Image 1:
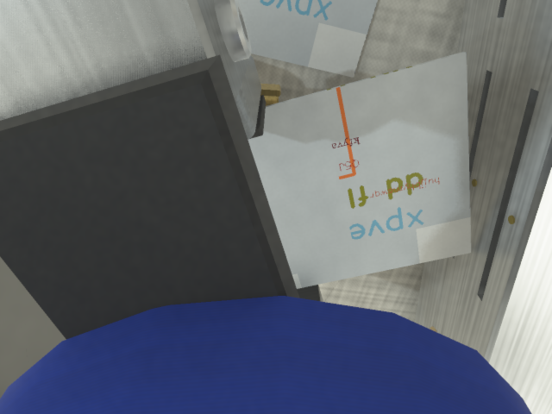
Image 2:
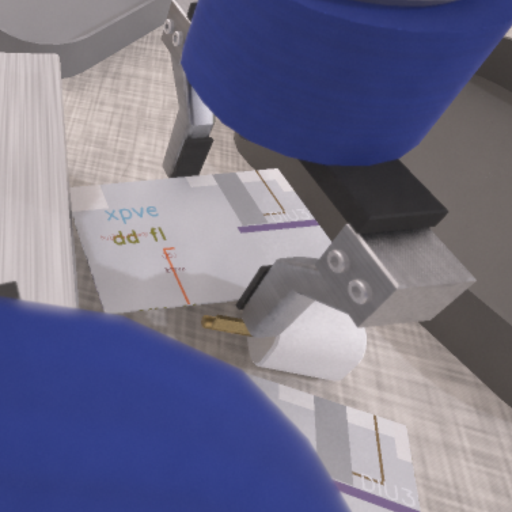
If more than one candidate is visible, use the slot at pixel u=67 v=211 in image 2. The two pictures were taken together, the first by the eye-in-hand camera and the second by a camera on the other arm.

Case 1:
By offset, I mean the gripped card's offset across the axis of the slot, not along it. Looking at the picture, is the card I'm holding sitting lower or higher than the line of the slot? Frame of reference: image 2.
lower

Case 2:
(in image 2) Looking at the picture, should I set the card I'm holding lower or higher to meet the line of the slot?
higher

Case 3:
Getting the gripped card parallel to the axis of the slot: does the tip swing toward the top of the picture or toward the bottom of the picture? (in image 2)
Up

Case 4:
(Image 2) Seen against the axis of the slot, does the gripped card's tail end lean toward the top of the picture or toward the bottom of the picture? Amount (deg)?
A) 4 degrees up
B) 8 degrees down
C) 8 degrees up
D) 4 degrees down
C

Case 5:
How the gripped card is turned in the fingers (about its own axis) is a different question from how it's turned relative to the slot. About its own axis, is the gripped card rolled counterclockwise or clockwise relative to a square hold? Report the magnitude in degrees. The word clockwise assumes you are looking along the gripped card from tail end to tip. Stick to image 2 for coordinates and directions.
0 degrees

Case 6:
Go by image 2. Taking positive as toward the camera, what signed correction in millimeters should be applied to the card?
+1.5 mm

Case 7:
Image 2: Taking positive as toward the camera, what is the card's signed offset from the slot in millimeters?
-1.5 mm

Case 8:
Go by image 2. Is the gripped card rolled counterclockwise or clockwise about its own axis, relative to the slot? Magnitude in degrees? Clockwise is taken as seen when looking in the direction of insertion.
Counterclockwise, 1 degree

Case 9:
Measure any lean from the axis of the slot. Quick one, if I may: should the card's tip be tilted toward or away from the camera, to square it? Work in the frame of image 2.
Away
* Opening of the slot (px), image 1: (502, 210)
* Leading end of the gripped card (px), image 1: (468, 165)
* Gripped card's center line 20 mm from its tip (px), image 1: (386, 185)
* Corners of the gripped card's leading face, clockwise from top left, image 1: (465, 57), (467, 58), (471, 248), (470, 246)
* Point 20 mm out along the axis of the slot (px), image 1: (417, 215)
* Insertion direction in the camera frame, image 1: [1.00, -0.07, -0.03]
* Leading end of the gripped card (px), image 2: (82, 245)
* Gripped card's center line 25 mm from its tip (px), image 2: (151, 238)
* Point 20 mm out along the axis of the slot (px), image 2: (125, 214)
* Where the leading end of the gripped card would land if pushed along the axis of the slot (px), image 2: (65, 244)
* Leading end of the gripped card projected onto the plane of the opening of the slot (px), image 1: (492, 163)

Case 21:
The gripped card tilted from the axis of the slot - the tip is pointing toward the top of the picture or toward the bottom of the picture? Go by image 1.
Up

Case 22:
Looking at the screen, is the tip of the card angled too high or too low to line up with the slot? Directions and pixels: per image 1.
Too high
